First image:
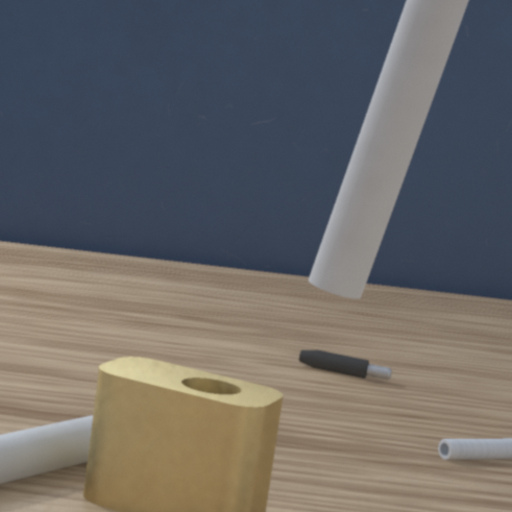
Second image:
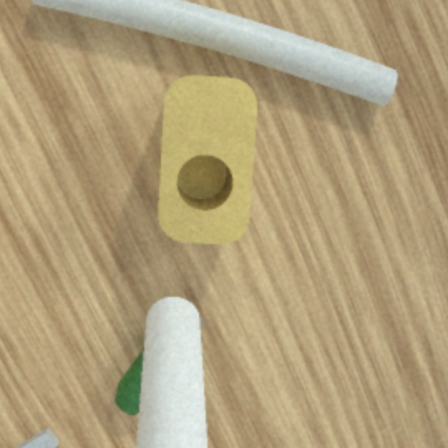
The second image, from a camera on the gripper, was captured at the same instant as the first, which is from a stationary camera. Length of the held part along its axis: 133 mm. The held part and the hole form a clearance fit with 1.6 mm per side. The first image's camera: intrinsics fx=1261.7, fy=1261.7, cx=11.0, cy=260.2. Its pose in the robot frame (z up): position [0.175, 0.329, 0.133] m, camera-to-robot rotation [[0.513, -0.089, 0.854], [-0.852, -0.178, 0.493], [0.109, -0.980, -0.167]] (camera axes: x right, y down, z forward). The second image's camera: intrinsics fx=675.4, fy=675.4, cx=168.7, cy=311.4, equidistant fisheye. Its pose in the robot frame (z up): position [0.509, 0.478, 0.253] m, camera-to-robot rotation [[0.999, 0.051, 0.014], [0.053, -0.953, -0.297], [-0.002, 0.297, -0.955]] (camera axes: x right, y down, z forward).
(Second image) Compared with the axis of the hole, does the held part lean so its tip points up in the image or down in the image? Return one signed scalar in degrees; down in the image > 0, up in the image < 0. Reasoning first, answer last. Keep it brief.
Tip at [173, 320]
50 mm back along its center line: [172, 434]
If it were straight, that would be at [174, 396]
The difference has a component of 39.9 px down in the image
At about 4.33 px/mm, that's 39.9 / 4.33 = 9.2 mm
Its back end leans asin(9.2 / 50) = 11° that way, so its tip points up in the image
=> -11

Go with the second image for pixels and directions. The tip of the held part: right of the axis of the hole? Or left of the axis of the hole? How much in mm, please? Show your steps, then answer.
Tip at [173, 320], hole at [205, 182]
Gap along the axis ≈ 37.1 mm
Pushed straight in, it lands at [172, 285]
Its miss has a component of 31.8 px left
Scale that way ≈ 3.13 px/mm
Offset = 31.8 / 3.13 = 10.2 mm
=> Left, 10.2 mm

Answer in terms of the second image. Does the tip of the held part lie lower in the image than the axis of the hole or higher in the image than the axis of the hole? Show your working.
Tip at [173, 320], hole at [205, 182]
Gap along the axis ≈ 37.1 mm
Pushed straight in, it lands at [172, 285]
Its miss has a component of 102.9 px down in the image
Scale that way ≈ 3.07 px/mm
Offset = 102.9 / 3.07 = 33.5 mm
=> Lower
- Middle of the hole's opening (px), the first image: [211, 386]
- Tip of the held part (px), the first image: [334, 288]
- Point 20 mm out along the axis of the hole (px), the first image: [220, 320]
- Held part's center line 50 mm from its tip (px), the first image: [397, 111]
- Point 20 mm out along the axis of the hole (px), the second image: [208, 190]
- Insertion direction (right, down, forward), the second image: [0.00, -0.30, 0.95]
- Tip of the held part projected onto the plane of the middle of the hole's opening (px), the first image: [314, 419]
